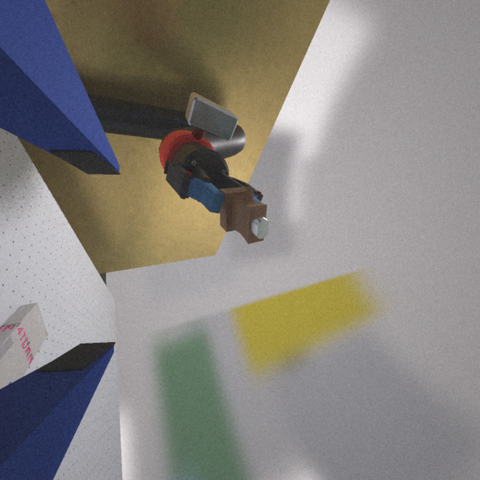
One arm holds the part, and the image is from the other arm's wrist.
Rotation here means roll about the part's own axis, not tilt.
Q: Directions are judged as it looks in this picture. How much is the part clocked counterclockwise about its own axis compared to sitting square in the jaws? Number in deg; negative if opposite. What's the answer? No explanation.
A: 18
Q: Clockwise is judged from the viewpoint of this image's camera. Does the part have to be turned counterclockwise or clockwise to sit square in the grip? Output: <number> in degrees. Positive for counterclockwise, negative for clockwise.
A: -18
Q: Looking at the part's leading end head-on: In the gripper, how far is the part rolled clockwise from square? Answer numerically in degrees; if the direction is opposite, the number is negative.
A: -18
